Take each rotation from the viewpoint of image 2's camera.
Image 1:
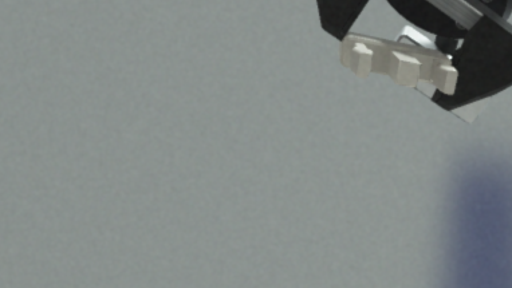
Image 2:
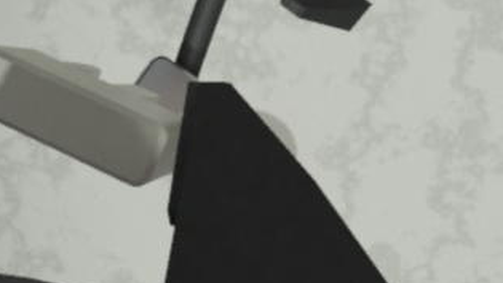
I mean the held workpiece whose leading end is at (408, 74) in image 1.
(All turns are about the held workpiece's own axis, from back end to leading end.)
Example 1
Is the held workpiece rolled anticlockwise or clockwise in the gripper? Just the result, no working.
Clockwise
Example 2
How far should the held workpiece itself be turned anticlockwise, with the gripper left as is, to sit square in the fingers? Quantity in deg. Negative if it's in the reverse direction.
22.5
